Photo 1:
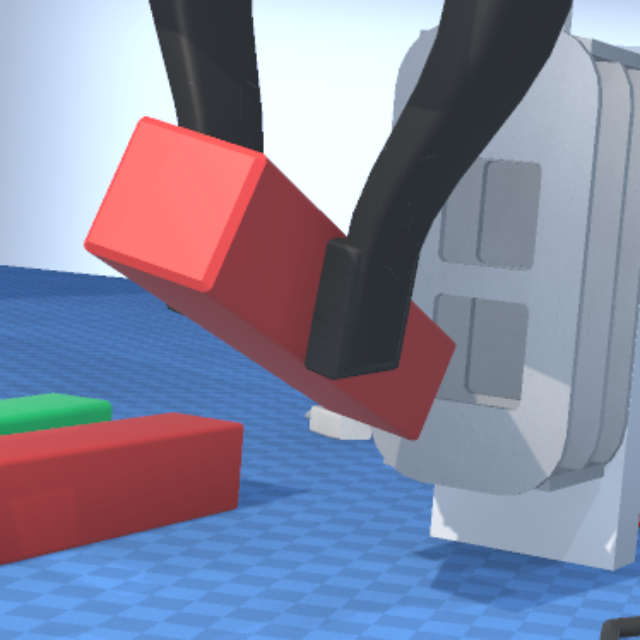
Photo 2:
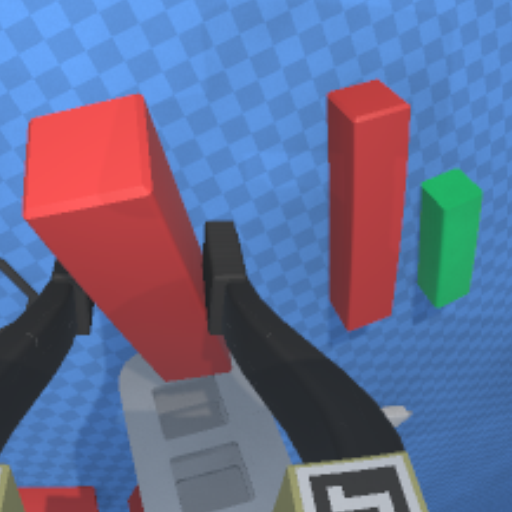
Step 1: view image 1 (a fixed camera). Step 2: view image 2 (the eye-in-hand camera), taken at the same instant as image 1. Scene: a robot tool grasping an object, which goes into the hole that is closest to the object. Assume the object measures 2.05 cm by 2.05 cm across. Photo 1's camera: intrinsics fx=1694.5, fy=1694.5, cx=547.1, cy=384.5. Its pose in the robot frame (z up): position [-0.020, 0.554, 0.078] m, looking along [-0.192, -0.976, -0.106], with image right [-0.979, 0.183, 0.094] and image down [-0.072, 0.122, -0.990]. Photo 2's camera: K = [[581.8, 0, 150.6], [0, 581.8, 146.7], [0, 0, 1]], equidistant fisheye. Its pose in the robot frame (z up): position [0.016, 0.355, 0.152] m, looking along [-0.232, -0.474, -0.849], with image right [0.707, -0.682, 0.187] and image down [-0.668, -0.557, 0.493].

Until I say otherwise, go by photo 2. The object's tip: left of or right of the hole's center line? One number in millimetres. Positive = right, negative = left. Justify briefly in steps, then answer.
Leading end at [194, 345], hole at [189, 405]
Gap along the axis ≈ 24.9 mm
Pushed straight in, it lands at [201, 391]
Its miss has a component of 14.6 px right
Scale that way ≈ 3.07 px/mm
Offset = 14.6 / 3.07 = 4.8 mm
So: 4.8
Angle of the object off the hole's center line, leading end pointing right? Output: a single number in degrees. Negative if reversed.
8
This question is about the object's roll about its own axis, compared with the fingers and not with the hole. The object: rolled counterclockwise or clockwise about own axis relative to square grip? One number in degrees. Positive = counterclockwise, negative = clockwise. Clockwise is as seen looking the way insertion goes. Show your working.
Across its leading end, its midline runs from [165, 350] to [224, 340]
Square in the fingers, that would run from [164, 348] to [224, 343]
So it's rolled about 4° counterclockwise
So: 4
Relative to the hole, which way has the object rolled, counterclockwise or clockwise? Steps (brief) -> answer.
Across its leading end, its midline runs from [165, 350] to [224, 340]
Matched to the hole, that would run from [165, 355] to [223, 335]
So it's rolled about 10° clockwise
So: clockwise
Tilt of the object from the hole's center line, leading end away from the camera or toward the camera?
away
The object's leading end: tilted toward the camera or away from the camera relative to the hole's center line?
away
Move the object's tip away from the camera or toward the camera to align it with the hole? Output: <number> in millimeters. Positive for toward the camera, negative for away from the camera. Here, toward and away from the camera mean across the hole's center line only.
4.9
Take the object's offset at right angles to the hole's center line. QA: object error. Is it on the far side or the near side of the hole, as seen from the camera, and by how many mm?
Far side, 4.9 mm
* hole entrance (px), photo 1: [476, 351]
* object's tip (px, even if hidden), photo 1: [391, 376]
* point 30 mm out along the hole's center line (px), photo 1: [403, 358]
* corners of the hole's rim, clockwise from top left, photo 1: [434, 292], [529, 304], [519, 411], [425, 397]
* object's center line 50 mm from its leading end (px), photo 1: [298, 302]
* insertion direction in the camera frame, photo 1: [0.41, -0.06, 0.91]
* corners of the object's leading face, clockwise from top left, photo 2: [162, 323], [220, 313], [228, 369], [167, 379]
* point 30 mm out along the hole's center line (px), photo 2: [178, 351]
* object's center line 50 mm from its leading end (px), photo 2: [155, 279]
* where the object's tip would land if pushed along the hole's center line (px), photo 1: [452, 370]
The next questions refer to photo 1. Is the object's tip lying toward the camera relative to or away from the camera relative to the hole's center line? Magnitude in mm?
away, 6.0 mm
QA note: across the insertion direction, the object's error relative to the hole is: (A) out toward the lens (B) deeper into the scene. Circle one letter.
B
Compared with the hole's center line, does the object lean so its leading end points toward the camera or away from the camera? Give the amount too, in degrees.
away, 13°
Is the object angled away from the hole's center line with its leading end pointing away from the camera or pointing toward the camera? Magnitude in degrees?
away, 13°
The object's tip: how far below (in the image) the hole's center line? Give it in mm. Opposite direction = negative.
3.2
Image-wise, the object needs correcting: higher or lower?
Higher
